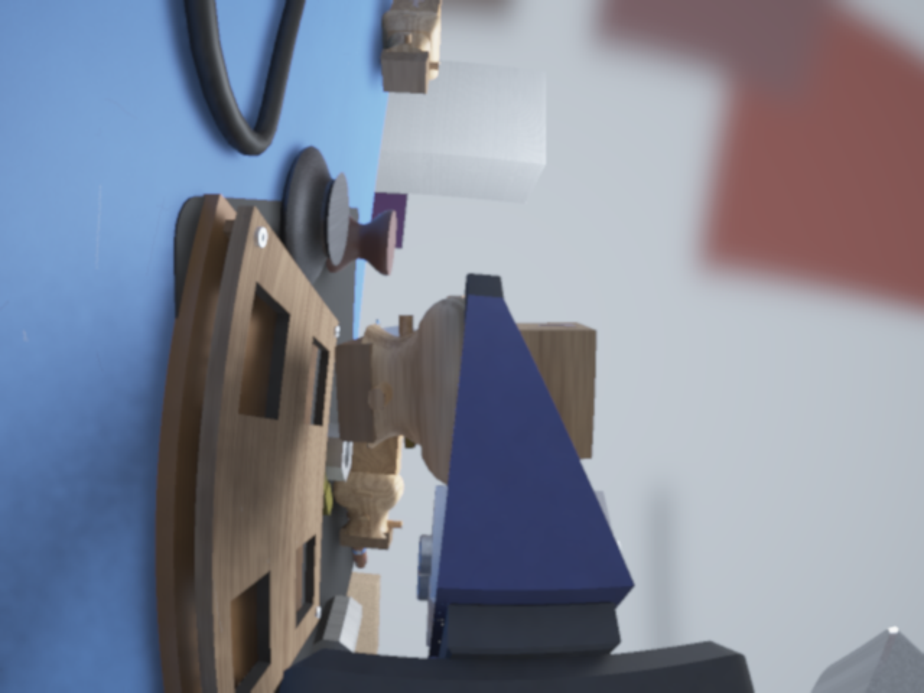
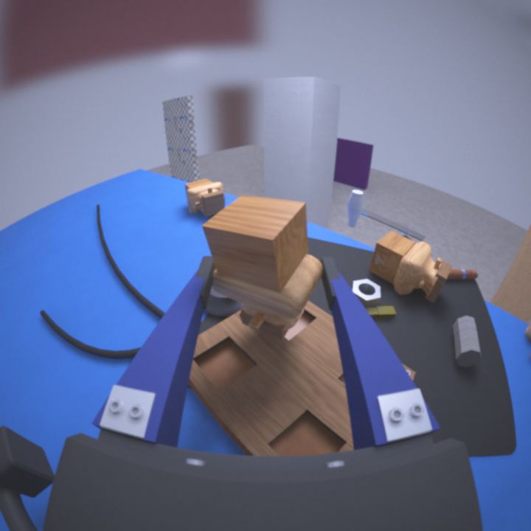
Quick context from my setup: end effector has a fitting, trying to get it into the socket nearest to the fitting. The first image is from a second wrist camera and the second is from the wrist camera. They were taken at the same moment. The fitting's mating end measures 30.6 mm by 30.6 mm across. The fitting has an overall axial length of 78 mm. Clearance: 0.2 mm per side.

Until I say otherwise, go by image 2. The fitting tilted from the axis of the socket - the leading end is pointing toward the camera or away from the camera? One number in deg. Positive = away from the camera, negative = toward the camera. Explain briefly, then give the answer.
If it were straight, the fitting would be seen about 42° from end-on
It's seen about 39° from end-on
Its tail end leans 42 - 39 = 3° toward the camera, so its leading end points away from the camera
So: 3
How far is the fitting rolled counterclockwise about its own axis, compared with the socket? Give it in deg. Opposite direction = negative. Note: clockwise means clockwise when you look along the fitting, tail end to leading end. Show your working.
Across its leading end, its midline runs from [255, 309] to [292, 322]
Matched to the socket, that would run from [259, 305] to [288, 327]
So it's rolled about 18° counterclockwise
So: 18
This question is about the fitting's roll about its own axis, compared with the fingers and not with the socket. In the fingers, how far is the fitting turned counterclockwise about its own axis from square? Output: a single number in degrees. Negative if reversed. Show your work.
Across its leading end, its midline runs from [255, 309] to [292, 322]
Square in the fingers, that would run from [252, 317] to [294, 314]
So it's rolled about 29° clockwise
So: -29
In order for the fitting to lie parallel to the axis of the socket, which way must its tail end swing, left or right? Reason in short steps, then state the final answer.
Leading end at [273, 315]
50 mm back along its center line: [262, 258]
If it were straight, that would be at [275, 255]
The difference has a component of 11.9 px left
At about 1.83 px/mm, that's 11.9 / 1.83 = 6.5 mm
Its tail end leans asin(6.5 / 50) = 7° that way, so its leading end points right
So: Right
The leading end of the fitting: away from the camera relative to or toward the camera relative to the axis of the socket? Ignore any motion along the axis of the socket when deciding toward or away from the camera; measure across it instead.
Toward
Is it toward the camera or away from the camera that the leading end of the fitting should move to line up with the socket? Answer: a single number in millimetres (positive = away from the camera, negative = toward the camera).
13.3
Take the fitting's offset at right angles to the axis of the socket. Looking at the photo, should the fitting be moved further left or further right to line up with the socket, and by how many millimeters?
Further right, 11.0 mm
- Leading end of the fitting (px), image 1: [350, 384]
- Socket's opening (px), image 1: [317, 384]
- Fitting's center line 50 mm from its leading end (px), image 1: [499, 385]
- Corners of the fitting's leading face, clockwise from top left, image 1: [334, 346], [360, 337], [363, 415], [339, 438]
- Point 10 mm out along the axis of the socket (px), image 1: [343, 386]
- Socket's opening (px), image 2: [288, 317]
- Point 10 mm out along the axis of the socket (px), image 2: [289, 308]
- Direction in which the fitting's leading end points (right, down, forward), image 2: [0.14, 0.77, 0.62]
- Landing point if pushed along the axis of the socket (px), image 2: [272, 329]
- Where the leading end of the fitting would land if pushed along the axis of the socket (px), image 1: [306, 381]
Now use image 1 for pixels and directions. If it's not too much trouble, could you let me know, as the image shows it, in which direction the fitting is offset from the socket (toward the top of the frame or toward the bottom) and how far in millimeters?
Toward the top of the frame, 0.8 mm
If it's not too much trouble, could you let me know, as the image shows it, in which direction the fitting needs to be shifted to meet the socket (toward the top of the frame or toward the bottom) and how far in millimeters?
Toward the bottom of the frame, 0.8 mm
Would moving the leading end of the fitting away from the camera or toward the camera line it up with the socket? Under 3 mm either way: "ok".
Away
